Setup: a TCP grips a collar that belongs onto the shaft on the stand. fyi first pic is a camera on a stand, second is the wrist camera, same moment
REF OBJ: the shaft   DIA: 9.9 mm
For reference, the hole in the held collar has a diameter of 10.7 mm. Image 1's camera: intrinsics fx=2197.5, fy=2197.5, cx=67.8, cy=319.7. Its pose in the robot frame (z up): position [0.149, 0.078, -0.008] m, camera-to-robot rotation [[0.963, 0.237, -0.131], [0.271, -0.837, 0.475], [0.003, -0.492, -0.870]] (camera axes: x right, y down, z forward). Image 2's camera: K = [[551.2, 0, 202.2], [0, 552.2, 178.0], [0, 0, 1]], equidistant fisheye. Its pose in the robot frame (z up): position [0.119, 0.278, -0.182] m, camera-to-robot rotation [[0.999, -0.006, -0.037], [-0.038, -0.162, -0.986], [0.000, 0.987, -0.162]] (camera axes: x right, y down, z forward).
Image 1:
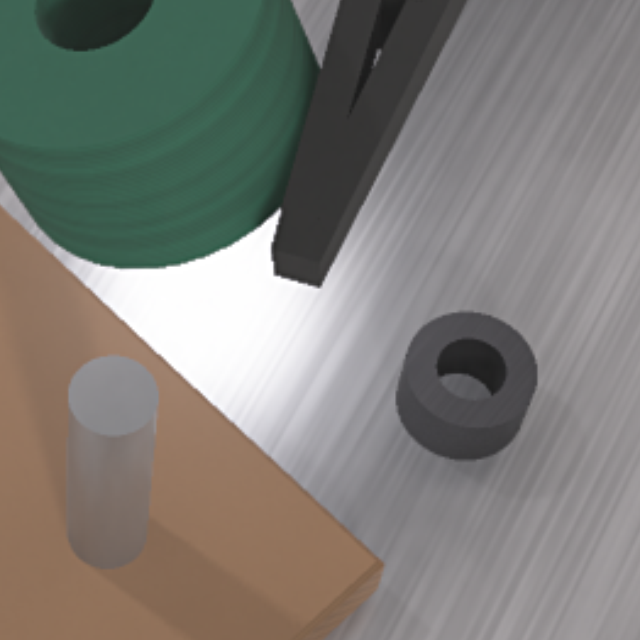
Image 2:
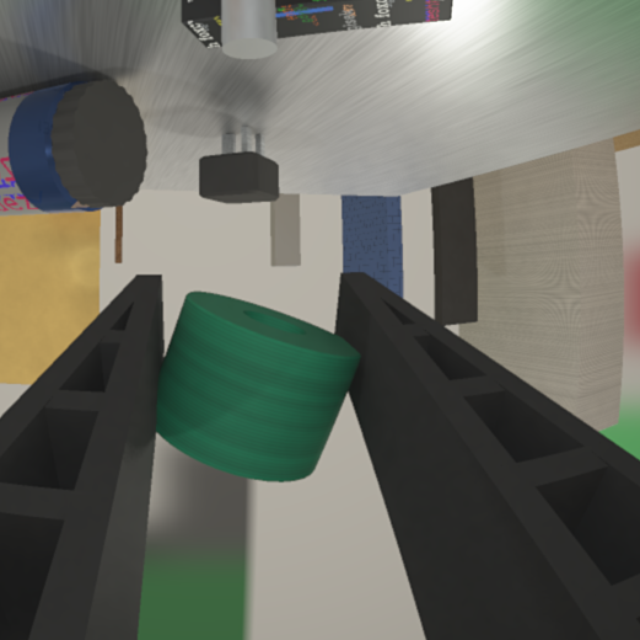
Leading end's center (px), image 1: [168, 130]
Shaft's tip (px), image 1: [113, 395]
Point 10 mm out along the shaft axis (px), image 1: [115, 351]
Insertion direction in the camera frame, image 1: [0.00, 0.49, 0.87]
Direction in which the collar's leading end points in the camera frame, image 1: [0.34, 0.47, 0.82]
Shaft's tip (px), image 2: [249, 49]
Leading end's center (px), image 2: [275, 322]
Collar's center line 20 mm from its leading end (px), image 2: [233, 433]
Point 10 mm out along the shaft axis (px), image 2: [251, 102]
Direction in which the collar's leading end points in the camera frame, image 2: [0.32, -0.94, 0.05]
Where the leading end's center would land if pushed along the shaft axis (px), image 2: [269, 40]
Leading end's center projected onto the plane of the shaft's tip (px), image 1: [150, 373]
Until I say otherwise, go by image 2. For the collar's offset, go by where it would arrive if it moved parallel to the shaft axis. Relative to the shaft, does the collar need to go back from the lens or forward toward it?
Back from the lens, 3 mm.
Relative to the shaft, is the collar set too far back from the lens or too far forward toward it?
Too far forward toward the lens, 3 mm.
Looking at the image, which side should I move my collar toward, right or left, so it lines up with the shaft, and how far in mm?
Left, 3 mm
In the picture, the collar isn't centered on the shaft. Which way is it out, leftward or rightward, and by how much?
Rightward, 3 mm
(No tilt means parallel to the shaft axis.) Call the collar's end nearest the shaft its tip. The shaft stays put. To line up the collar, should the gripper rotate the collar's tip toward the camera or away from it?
Rotate the tip 3.8° away from the camera.
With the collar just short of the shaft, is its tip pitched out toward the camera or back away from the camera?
Out toward the camera
